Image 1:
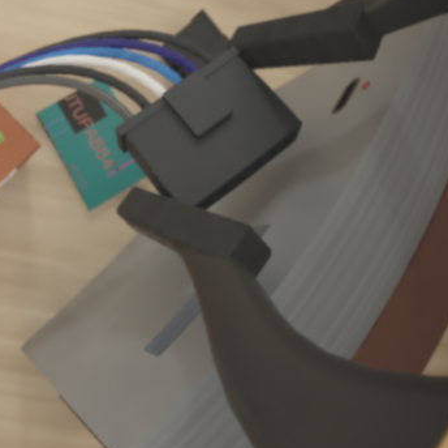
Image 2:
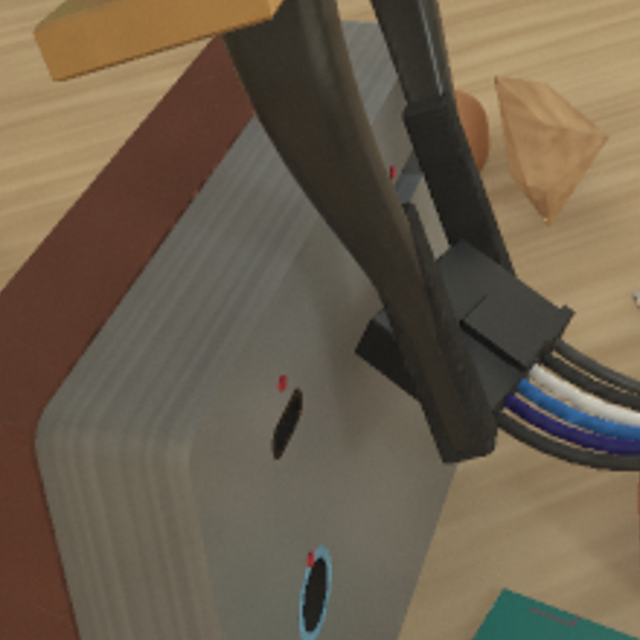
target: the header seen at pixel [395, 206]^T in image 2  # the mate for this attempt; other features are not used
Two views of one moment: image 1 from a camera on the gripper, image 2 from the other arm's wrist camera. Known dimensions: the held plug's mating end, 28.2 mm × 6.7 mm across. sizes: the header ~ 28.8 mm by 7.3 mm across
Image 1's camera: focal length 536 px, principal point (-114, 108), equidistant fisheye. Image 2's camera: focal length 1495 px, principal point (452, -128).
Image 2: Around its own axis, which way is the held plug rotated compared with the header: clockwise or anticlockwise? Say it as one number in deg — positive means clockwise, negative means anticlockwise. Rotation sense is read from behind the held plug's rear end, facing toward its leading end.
8
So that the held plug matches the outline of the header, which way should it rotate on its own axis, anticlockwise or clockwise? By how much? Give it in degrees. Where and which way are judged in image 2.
anticlockwise, 8°
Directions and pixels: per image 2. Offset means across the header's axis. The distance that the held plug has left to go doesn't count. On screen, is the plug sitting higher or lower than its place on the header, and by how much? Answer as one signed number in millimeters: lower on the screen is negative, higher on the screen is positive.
-12.3 mm
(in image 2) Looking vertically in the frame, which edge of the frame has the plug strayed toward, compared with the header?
The bottom edge
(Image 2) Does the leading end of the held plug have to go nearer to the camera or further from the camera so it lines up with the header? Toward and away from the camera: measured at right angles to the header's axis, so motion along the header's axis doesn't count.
further
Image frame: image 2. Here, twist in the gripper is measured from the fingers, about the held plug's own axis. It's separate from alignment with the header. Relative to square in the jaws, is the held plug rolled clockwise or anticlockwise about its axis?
anticlockwise
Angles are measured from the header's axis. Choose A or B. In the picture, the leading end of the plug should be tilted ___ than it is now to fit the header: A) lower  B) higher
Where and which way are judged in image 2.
A
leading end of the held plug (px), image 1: (245, 175)
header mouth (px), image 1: (209, 288)
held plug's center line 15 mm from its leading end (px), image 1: (195, 115)
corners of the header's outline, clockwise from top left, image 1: (249, 226), (272, 223), (158, 357), (142, 349)
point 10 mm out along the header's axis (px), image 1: (174, 245)
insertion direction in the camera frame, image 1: [0.64, 0.72, -0.26]
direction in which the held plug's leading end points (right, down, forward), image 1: [0.32, 0.68, -0.66]
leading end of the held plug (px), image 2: (410, 291)
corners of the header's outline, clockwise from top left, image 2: (418, 138), (422, 175), (370, 281), (365, 241)
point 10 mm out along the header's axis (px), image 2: (456, 211)
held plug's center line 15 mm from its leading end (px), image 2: (493, 354)
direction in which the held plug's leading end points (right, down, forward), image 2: [-0.81, -0.51, 0.31]
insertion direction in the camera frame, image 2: [-0.96, -0.01, 0.27]
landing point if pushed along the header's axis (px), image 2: (359, 287)
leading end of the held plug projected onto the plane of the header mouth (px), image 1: (270, 207)
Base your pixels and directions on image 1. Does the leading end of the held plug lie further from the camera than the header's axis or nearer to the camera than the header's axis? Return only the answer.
further
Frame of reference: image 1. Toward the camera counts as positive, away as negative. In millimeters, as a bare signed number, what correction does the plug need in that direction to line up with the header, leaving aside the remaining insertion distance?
9.0
